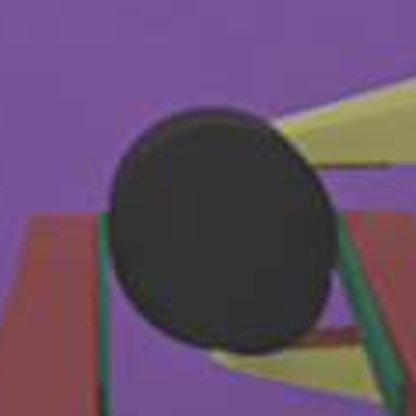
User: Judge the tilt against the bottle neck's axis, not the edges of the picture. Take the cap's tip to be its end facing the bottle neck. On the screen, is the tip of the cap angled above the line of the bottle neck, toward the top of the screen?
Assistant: Yes

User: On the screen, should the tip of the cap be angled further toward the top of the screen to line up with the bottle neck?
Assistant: No

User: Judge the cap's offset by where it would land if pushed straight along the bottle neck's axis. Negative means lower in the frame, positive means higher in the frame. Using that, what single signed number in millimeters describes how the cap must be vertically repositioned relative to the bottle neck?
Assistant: -7.0 mm

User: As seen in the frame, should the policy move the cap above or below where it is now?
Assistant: Below

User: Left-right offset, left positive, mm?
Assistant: 4.1 mm
